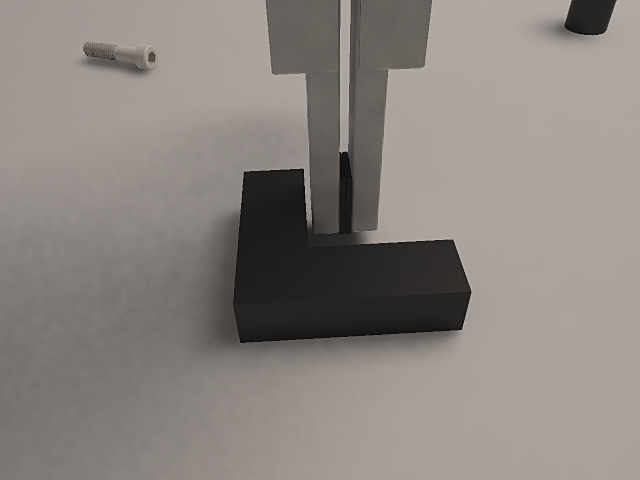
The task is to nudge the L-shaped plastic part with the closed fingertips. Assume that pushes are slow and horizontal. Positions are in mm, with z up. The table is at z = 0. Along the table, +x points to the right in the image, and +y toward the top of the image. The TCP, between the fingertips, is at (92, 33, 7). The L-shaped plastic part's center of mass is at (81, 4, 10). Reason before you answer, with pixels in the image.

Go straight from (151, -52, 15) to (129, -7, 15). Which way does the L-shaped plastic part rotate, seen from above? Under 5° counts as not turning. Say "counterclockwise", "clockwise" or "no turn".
Center of mass: (318, 263)
Path: (553, 382) to (452, 273)
Looking along the push, its line passes 39 mm right of the center of mass.
Pushing on the right turns it counterclockwise.
Answer: counterclockwise
